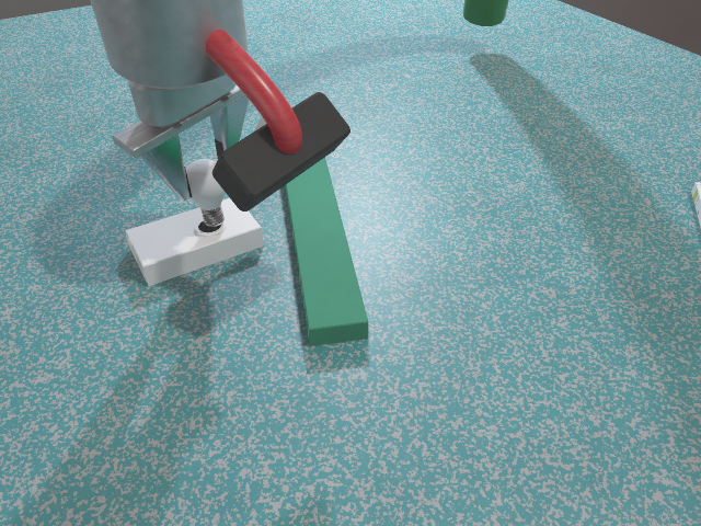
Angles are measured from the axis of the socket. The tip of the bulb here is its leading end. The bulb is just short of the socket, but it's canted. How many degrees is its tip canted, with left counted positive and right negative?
-2.1°

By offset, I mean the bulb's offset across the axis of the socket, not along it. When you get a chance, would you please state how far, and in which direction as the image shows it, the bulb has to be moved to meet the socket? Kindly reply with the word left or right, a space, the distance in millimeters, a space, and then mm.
left 4 mm

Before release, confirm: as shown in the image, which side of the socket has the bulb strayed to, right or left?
Right

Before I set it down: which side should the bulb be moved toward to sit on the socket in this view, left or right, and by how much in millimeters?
Left, 4 millimeters
